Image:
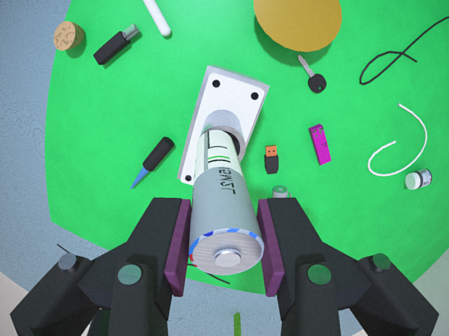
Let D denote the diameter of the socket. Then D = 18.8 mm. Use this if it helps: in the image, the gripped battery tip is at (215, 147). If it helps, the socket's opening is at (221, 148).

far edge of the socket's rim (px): (220, 165)
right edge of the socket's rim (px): (240, 149)
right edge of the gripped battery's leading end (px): (233, 147)
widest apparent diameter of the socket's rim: 38 px
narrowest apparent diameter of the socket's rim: 34 px
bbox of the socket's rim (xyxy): [202, 130, 240, 165]
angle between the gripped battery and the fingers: 5°
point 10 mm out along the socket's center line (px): (221, 157)
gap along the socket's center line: 0.8 mm
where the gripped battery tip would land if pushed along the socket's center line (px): (215, 146)
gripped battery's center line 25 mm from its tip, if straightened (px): (212, 172)
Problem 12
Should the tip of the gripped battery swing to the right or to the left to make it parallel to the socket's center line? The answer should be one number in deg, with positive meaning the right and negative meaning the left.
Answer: 5
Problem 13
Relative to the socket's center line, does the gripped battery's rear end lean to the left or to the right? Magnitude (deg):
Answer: 5° right
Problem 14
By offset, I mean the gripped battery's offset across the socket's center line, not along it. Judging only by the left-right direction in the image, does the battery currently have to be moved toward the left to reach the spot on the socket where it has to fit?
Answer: No
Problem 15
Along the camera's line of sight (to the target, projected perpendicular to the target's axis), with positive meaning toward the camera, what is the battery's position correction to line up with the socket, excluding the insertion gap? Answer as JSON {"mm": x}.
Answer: {"mm": -0.9}
